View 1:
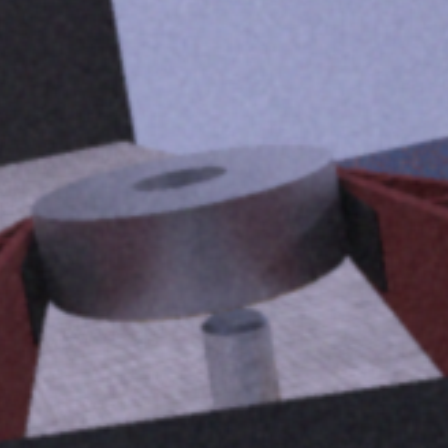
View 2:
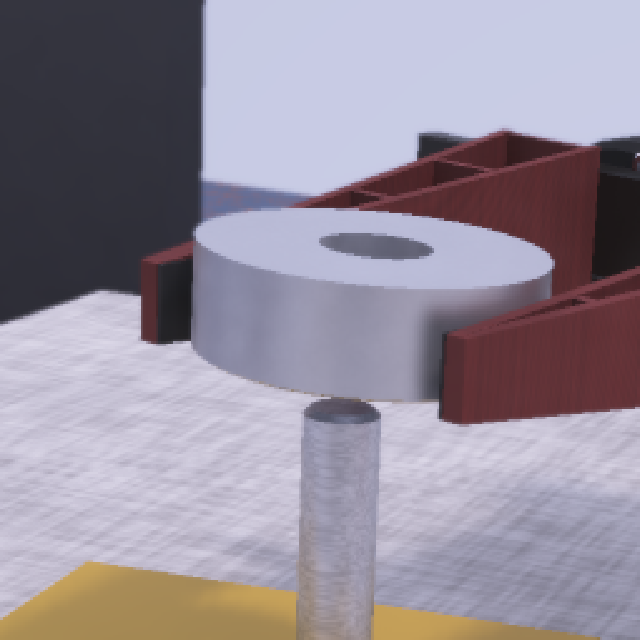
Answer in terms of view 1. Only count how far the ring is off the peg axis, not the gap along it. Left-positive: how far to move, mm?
-4.4 mm
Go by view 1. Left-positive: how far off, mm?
4.4 mm
